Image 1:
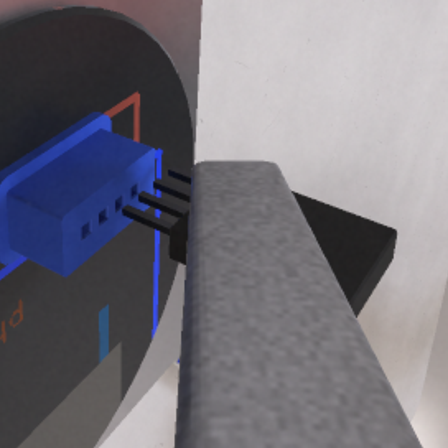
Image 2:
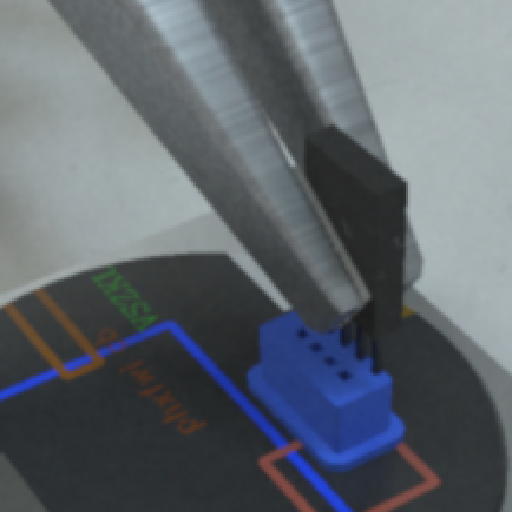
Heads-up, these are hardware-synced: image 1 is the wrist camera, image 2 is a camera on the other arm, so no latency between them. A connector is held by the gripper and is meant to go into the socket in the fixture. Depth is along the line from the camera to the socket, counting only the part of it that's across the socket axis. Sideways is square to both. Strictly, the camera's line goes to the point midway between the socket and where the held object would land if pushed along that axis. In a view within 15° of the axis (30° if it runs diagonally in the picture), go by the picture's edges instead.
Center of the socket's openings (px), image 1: (112, 209)
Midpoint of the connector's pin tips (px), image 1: (148, 189)
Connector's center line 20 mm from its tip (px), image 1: (286, 246)
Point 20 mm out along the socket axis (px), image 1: (248, 268)
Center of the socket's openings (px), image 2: (324, 353)
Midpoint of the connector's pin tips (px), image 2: (353, 351)
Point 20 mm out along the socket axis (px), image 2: (323, 234)
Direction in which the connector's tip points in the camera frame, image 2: [0.00, 0.64, 0.77]
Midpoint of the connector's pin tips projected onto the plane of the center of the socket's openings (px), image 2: (352, 366)
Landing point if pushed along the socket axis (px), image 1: (131, 182)
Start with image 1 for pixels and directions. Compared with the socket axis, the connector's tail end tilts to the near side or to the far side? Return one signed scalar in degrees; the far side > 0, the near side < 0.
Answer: 0
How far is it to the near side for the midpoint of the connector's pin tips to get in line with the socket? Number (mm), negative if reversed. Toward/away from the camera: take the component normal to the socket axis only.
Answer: 2.1
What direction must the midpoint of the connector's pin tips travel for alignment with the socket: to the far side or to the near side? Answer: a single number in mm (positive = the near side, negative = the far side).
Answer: 2.1
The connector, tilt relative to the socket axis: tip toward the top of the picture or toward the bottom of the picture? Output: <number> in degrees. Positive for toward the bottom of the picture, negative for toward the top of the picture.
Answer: 0
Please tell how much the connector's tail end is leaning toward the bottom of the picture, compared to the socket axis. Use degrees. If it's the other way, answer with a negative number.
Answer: 0
